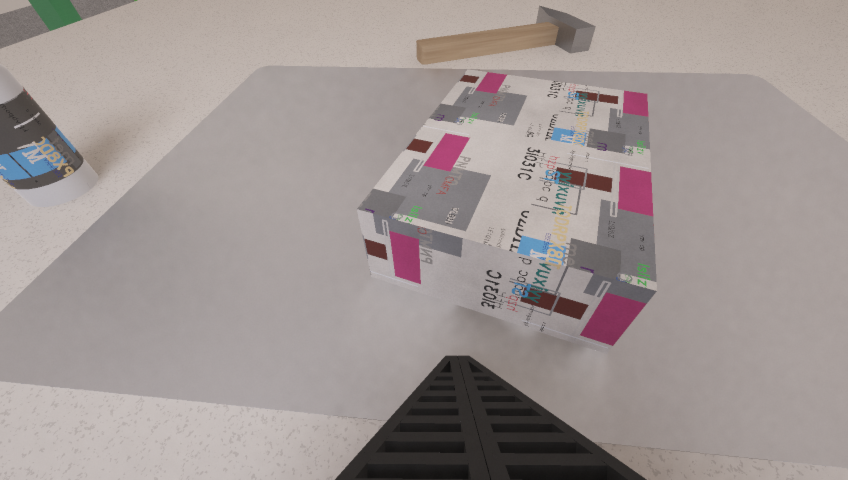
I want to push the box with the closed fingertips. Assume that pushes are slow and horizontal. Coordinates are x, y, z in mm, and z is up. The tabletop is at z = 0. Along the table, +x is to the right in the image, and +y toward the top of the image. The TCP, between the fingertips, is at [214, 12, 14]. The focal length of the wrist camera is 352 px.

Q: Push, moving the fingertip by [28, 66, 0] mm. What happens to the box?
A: It slides along with almost no turn.
